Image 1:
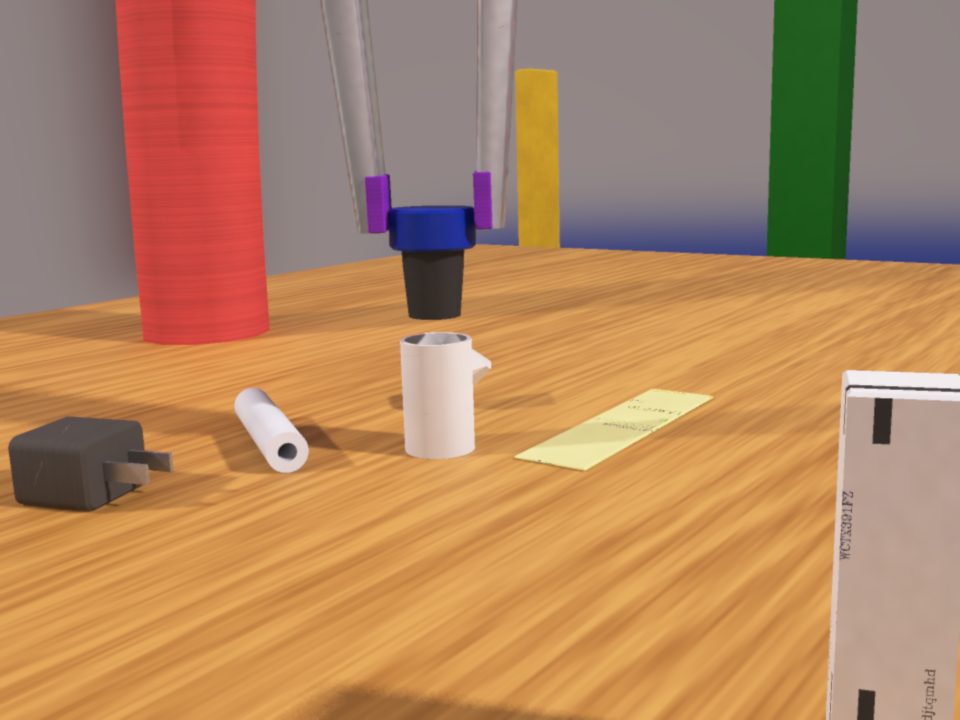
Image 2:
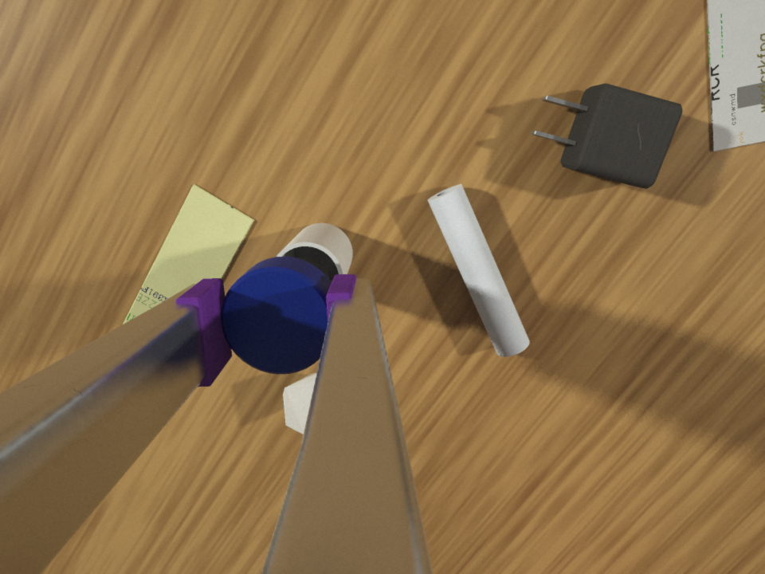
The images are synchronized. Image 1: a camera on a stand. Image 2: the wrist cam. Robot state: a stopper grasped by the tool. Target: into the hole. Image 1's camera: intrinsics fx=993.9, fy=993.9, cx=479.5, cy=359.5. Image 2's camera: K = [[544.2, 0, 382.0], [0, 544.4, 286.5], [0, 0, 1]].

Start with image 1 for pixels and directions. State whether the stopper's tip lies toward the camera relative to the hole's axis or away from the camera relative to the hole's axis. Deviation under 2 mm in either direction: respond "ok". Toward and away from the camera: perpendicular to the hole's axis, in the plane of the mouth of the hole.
ok
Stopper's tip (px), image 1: (434, 315)
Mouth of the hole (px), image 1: (435, 338)
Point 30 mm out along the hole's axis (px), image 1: (432, 256)
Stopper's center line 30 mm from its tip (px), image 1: (432, 232)
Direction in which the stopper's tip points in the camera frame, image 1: [0.02, 0.98, 0.21]
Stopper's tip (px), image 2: (302, 284)
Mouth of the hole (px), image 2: (306, 278)
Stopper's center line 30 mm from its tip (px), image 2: (283, 312)
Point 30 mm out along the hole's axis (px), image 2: (290, 303)
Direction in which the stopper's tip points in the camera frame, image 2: [0.04, -0.28, 0.96]
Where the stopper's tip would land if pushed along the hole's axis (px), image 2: (306, 277)
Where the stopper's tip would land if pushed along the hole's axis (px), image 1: (435, 339)
